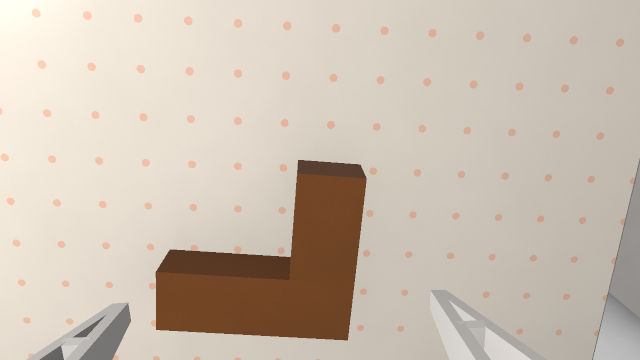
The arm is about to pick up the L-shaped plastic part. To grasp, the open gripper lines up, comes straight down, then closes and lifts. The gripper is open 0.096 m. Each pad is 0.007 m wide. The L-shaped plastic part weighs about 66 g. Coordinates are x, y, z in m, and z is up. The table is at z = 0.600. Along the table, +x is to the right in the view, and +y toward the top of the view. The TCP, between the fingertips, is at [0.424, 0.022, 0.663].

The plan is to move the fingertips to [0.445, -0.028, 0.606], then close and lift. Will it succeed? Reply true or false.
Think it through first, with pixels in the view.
Open fingertips: [230, 340] and [438, 331]
Their height above the table: 0.006 m
Way in: clear.
Between the pads: nothing. They close 0.005 m to the side of it.
Answer: false

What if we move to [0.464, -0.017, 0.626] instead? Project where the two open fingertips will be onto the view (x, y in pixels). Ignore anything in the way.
[268, 345] and [497, 335]

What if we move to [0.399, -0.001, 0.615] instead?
[116, 300] and [341, 291]

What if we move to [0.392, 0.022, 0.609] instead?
[97, 245] and [325, 236]
